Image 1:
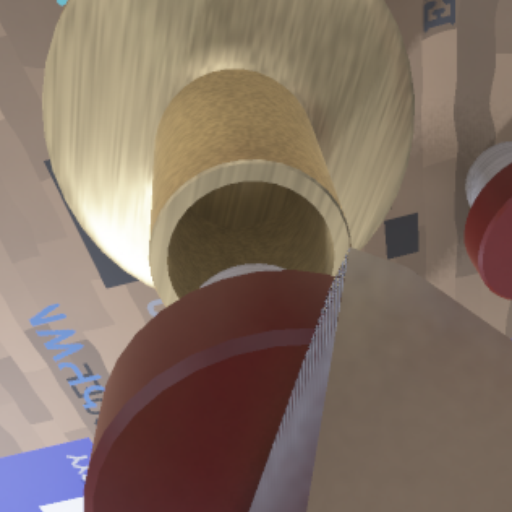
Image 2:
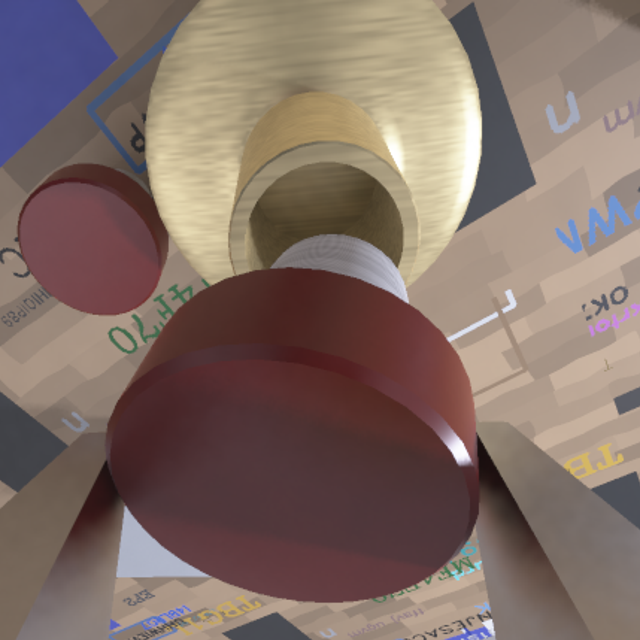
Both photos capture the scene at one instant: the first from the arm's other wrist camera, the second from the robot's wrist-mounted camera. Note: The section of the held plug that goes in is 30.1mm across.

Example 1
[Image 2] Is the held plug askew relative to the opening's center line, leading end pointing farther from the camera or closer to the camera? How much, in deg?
closer, 1.6 degrees
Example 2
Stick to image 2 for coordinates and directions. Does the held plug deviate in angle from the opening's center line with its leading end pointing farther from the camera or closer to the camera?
closer
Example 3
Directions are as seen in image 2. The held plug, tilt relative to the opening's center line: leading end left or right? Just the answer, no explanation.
right
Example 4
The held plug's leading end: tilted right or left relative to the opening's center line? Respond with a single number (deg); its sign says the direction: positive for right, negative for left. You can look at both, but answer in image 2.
11.7
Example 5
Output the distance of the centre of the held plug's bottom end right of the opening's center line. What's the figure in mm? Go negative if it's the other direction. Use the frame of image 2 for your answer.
0
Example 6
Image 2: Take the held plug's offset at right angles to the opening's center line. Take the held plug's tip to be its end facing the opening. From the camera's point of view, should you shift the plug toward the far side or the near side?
The near side
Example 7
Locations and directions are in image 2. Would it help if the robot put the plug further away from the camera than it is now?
No
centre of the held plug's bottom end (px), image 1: [255, 337]
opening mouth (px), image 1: [251, 265]
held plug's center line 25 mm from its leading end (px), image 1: [272, 422]
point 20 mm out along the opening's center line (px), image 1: [261, 332]
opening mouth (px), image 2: [324, 248]
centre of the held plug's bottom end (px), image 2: [334, 304]
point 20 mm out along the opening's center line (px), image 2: [330, 296]
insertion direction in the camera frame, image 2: [-0.02, -0.67, 0.74]
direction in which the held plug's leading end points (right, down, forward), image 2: [0.17, -0.71, 0.69]
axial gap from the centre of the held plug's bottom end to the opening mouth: 21 mm
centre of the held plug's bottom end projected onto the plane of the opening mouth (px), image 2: [327, 253]
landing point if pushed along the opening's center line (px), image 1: [245, 266]
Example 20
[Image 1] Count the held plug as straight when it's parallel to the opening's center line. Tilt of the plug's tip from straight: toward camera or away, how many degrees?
Away, 11.6°
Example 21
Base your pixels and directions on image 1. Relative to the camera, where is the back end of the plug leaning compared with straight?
Toward the camera
